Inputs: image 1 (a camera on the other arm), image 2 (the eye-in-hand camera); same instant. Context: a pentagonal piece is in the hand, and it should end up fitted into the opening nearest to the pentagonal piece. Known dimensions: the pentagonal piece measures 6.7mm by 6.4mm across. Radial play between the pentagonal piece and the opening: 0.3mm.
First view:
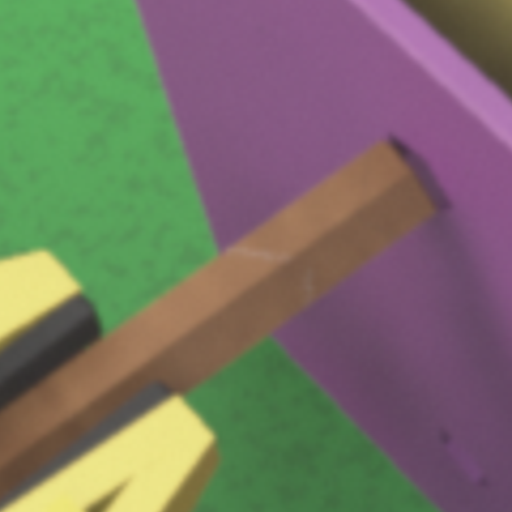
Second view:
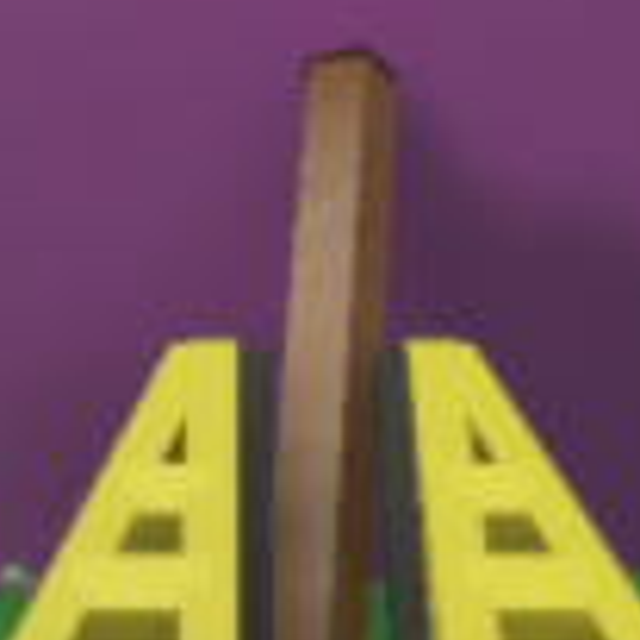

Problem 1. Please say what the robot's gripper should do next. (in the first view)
Swing the pentagonal piece's back end 2° down in the image and 9° closer to the camera, pivoting on its leading end. Twist it 4° counterclockwise, as seen from its back end. Move the pentagonal piece 0.6 mm farther from the camera. Then push it straight in.
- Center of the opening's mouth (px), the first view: (418, 174)
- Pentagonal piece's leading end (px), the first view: (411, 175)
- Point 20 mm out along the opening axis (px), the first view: (205, 342)
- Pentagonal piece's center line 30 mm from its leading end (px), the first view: (70, 421)
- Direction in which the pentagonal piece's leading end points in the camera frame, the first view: [0.79, -0.58, 0.20]
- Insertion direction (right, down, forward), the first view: [0.73, -0.59, 0.35]
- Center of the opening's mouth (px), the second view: (348, 78)
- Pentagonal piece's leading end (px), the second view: (349, 79)
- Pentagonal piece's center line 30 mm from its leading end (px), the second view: (321, 470)
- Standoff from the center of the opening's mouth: 0.7 mm
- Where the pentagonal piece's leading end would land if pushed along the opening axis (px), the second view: (348, 72)
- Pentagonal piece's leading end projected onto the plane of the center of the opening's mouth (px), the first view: (418, 170)

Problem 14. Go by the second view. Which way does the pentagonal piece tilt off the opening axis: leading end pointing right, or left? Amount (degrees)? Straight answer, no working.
Right, 6°
